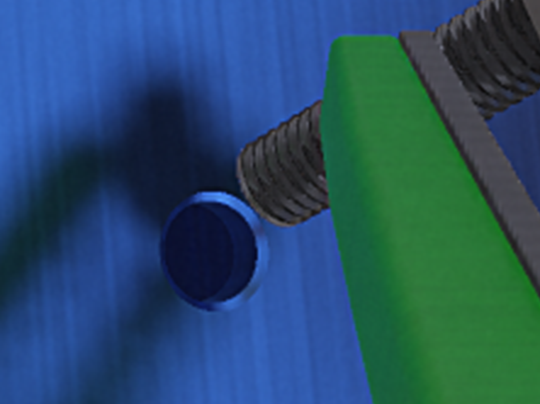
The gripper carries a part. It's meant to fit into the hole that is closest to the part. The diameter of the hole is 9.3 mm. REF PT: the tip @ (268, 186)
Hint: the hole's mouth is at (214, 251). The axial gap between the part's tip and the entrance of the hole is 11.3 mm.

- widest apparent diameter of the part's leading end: 93 px
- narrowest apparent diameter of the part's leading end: 53 px
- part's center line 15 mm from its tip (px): (406, 105)
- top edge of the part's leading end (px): (251, 145)
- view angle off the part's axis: 54.9°
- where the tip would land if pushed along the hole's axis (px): (211, 194)
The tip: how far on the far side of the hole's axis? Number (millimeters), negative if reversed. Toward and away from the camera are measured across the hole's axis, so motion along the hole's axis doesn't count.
0.4
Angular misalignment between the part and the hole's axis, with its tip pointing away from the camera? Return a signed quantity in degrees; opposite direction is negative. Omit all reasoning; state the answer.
-24.6
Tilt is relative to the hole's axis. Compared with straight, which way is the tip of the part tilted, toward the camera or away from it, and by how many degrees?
Toward the camera, 24.6°
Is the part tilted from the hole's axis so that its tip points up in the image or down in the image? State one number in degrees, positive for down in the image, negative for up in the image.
19.5
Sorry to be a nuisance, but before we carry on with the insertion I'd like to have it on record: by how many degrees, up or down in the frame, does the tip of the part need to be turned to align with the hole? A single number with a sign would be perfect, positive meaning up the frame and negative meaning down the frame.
+19.5°
